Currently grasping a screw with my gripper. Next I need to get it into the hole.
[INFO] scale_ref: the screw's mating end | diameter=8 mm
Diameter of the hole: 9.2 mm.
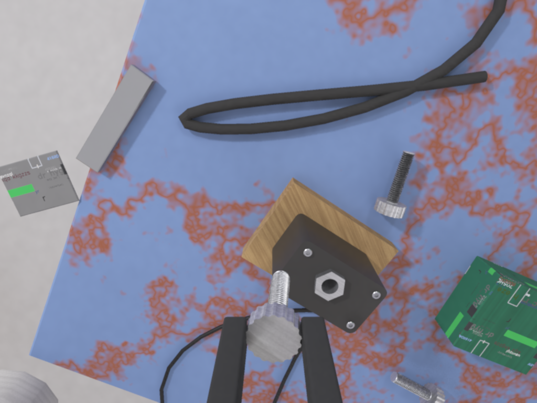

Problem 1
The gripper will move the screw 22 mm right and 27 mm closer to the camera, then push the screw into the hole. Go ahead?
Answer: No. That move goes the wrong way. Tilt the screw's back end 5 degrees right, pivoting on its tip. Move the screw 22 mm right and 27 mm farther from the camera. Then slide it straight in.
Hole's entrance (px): (329,286)
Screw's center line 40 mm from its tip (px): (273,338)
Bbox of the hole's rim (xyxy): [321, 278, 338, 294]
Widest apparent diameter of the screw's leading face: 17 px
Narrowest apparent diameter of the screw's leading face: 15 px
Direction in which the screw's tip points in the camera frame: [0.10, -0.31, 0.95]
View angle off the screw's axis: 30 degrees
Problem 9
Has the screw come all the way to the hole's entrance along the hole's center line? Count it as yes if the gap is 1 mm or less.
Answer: No
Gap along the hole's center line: 31 mm
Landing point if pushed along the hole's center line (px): (279,248)
